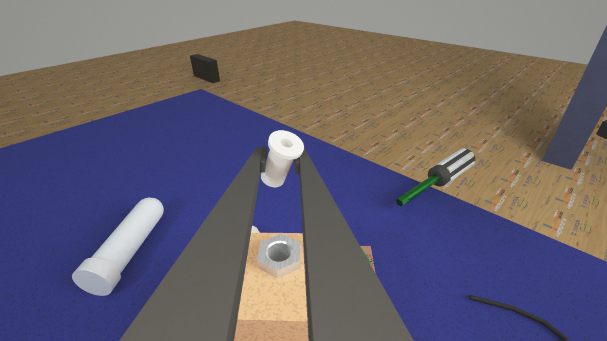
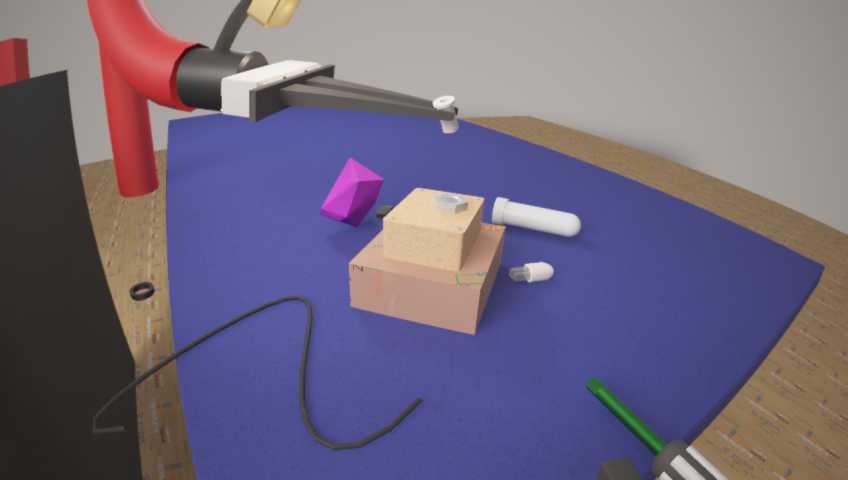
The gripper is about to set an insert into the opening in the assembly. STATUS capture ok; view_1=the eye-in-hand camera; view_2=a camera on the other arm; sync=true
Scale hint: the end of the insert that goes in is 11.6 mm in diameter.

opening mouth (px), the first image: x=279, y=250
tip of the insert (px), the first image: x=272, y=177
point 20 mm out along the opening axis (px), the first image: x=277, y=225
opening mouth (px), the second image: x=450, y=199
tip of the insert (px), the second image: x=450, y=129
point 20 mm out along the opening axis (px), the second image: x=452, y=174
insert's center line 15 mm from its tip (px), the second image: x=446, y=111
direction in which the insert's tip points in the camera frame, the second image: [0.25, 0.73, 0.64]
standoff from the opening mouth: 54.9 mm
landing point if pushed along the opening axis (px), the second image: x=446, y=198
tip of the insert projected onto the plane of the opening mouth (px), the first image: x=278, y=255

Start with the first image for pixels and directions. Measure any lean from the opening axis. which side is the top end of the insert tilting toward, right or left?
right

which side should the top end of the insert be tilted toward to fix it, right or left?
left

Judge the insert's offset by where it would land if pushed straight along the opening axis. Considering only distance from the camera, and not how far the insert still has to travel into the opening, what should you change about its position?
Move it farther from the camera

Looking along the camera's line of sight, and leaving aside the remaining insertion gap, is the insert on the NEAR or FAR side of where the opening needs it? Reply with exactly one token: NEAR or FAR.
NEAR

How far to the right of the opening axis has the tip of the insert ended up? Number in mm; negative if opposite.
-0.4

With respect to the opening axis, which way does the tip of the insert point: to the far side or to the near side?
far side

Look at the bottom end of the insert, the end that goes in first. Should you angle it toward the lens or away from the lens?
toward

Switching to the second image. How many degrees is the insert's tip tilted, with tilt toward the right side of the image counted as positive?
16°

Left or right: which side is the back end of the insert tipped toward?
Left
